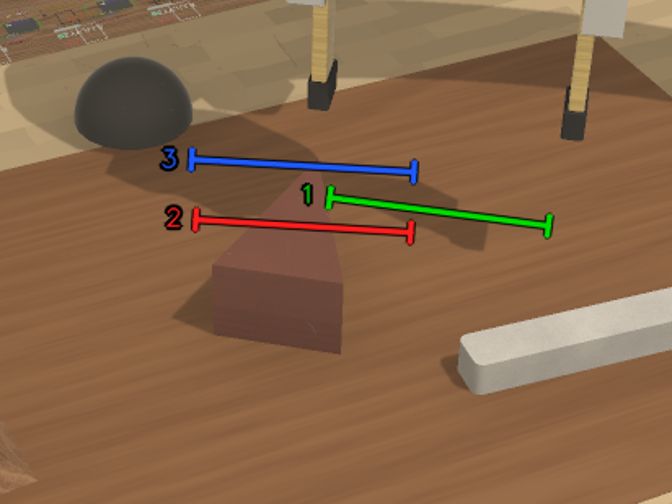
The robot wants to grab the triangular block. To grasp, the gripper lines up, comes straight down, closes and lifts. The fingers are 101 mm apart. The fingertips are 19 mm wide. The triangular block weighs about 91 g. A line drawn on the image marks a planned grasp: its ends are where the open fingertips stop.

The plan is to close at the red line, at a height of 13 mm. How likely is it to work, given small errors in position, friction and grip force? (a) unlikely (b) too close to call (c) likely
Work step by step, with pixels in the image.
Open fingertips: (195, 219) and (410, 232)
Way in: clear.
The fingers overlap it by 27 mm from their tips.
Width at the pads: 17 mm
Once gripped, the pads press on it about 20° from head-on.
Weight: about 91 g
Center of mass: (291, 268), 40 mm horizontally from the middle of where it's gripped
The pads can hold that.
Answer: c
